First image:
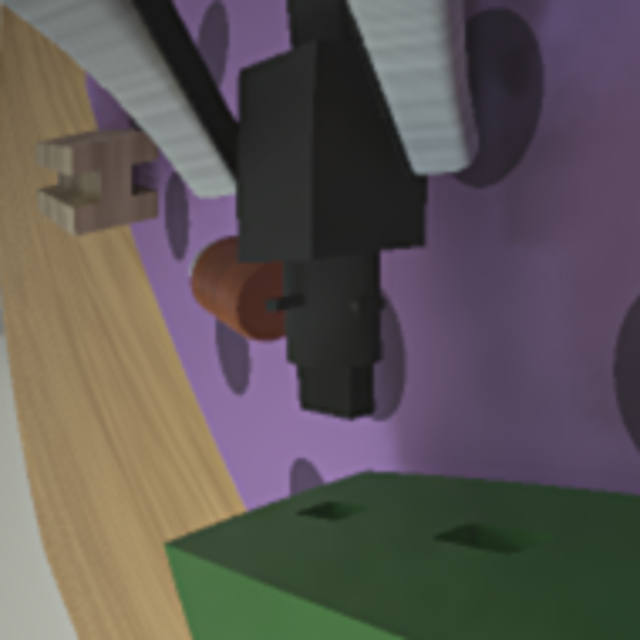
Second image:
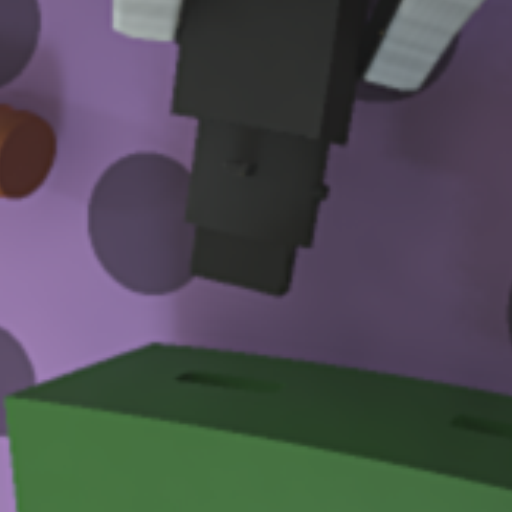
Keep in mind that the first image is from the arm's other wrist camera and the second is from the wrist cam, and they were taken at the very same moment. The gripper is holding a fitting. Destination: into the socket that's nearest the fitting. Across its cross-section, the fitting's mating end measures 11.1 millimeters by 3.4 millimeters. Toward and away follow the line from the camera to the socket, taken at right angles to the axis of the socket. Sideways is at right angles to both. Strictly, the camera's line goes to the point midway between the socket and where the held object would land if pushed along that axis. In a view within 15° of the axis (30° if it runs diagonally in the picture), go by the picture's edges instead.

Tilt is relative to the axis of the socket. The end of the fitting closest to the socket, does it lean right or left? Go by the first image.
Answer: It leans left.
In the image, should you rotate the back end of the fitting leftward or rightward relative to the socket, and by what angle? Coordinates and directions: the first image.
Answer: Leftward, 6.0°
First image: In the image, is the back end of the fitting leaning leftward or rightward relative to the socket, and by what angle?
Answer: Rightward, 6.0°
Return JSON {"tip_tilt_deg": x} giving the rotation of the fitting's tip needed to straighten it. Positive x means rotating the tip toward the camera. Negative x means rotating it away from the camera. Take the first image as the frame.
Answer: {"tip_tilt_deg": 8.9}
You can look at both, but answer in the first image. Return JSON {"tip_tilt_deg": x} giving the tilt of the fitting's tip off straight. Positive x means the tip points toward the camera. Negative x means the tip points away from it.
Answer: {"tip_tilt_deg": -8.9}
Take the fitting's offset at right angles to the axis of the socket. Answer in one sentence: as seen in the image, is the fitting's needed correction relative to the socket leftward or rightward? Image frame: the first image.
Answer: Its needed correction is leftward.
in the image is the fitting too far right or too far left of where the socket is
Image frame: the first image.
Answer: too far right
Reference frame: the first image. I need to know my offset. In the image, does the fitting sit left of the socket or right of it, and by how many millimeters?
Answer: Right of it, 2.7 mm
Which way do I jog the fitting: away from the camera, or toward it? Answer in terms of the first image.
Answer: toward
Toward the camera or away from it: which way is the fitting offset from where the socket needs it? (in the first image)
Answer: Away
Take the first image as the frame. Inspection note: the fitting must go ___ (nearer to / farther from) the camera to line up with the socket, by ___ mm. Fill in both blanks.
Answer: Nearer to, 1.4 mm
